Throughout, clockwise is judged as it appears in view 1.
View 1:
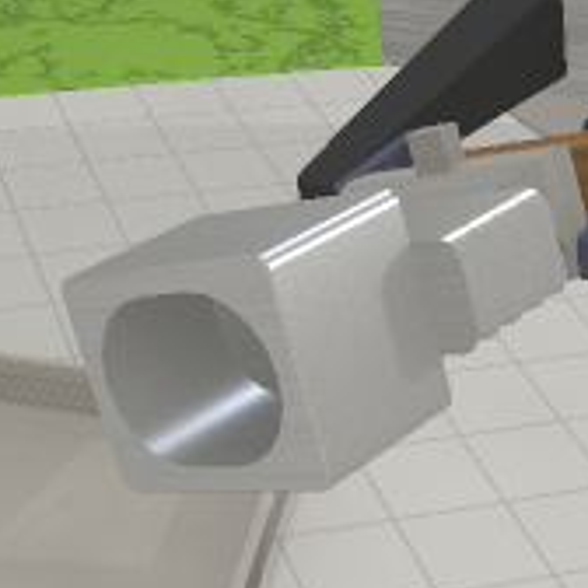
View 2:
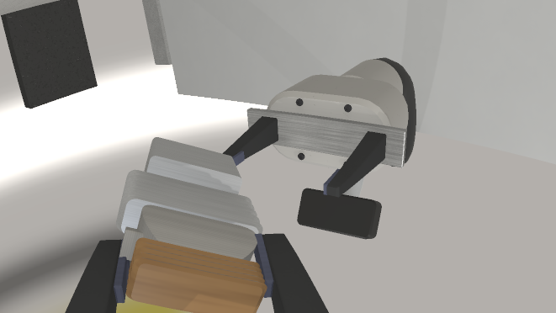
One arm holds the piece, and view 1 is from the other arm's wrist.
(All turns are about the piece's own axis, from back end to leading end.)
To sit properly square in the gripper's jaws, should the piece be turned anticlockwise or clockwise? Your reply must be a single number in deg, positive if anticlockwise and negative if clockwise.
-18
